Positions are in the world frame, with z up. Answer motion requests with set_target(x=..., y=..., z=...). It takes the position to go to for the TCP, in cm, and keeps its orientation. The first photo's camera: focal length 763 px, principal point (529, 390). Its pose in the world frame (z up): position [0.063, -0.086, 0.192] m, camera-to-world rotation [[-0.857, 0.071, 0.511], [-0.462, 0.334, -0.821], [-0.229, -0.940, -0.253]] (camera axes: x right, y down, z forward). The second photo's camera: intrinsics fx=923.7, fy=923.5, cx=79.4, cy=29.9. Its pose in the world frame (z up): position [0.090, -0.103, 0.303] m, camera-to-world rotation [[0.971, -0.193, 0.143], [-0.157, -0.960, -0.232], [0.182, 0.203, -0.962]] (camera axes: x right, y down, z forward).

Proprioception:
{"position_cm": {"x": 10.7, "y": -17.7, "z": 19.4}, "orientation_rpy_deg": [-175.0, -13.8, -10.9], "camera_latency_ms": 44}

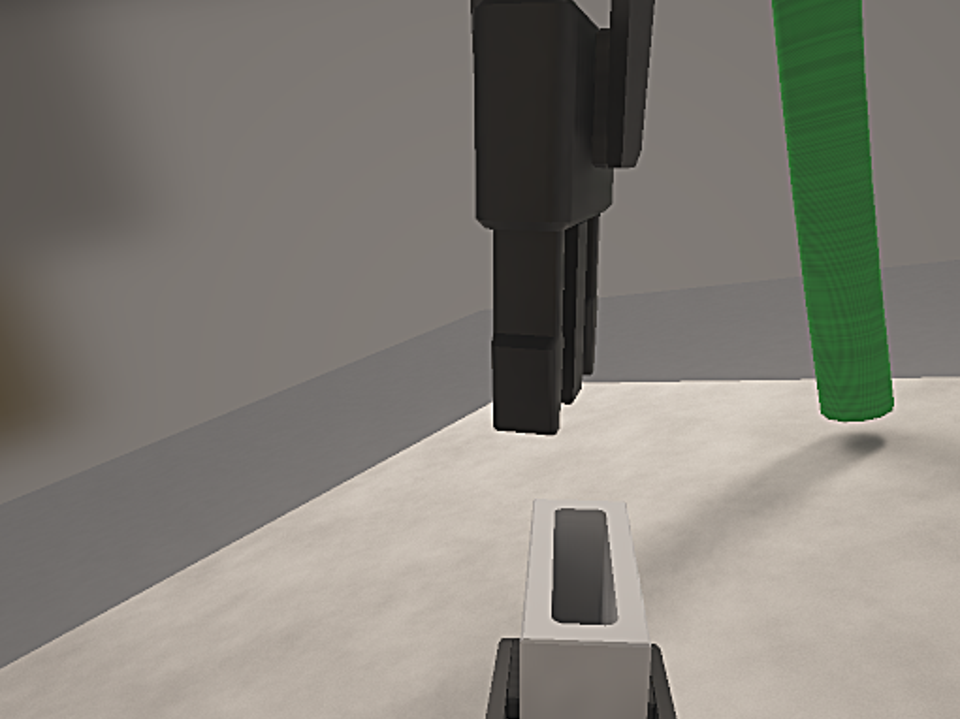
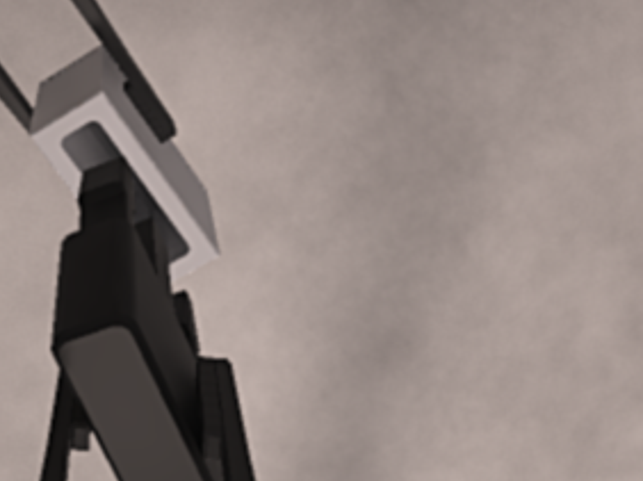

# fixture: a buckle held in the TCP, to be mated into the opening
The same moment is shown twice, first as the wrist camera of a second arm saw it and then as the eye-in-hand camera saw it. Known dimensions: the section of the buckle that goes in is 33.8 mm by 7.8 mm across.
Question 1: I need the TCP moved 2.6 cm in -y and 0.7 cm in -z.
set_target(x=10.7, y=-20.3, z=18.7)
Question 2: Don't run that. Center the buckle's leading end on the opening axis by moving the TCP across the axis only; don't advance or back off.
set_target(x=10.5, y=-18.4, z=19.3)
